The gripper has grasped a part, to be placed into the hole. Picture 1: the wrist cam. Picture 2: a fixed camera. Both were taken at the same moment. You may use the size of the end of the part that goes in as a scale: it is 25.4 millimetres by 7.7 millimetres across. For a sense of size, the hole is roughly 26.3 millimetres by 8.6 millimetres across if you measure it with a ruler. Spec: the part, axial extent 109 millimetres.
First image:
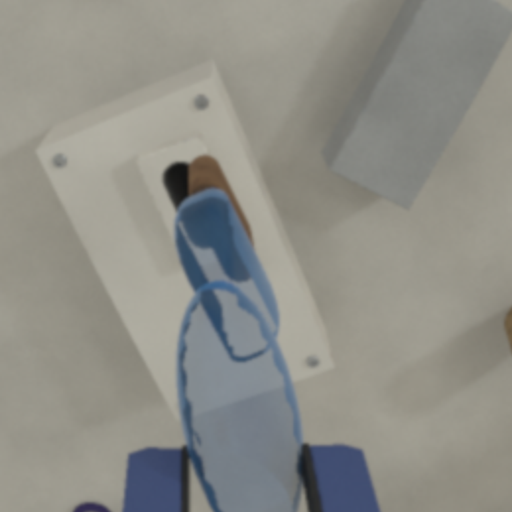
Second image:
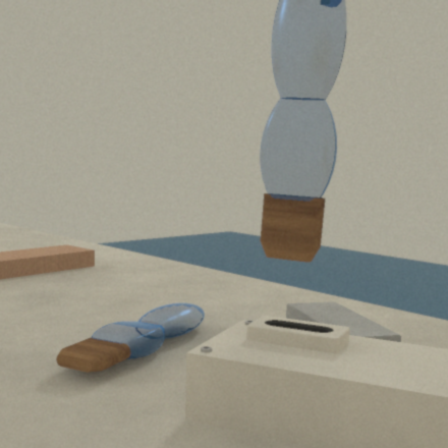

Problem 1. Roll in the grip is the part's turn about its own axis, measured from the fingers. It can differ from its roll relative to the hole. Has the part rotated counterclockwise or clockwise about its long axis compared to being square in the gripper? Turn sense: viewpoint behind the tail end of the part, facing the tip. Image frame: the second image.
counterclockwise

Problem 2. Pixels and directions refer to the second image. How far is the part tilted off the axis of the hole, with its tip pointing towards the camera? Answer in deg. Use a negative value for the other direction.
+1

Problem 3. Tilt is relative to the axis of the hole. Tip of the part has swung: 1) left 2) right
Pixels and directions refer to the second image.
1

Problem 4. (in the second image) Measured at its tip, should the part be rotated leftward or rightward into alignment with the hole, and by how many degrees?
Rightward, 2°

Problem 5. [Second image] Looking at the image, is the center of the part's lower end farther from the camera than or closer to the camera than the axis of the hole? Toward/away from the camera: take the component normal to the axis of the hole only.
farther

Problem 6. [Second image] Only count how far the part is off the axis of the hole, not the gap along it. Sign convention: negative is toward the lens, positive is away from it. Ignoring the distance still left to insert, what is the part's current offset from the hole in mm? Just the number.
14.3

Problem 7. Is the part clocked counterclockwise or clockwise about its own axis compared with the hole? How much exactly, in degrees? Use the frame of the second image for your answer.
counterclockwise, 2°

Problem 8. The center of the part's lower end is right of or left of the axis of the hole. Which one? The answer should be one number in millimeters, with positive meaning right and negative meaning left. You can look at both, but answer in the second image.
-5.6

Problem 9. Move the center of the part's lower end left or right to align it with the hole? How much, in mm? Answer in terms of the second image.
right, 5.6 mm
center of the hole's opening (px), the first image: [193, 206]
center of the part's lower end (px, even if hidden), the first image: [219, 192]
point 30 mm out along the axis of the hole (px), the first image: [189, 250]
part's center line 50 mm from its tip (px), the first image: [229, 286]
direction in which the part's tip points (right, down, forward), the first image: [0.00, -0.33, 0.94]
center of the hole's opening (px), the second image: [298, 326]
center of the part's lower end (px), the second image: [288, 259]
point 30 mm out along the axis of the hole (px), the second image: [303, 251]
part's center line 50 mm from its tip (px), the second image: [299, 134]
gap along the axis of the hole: 24.6 mm
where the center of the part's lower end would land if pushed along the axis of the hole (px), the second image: [285, 316]
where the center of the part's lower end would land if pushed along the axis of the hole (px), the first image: [219, 161]
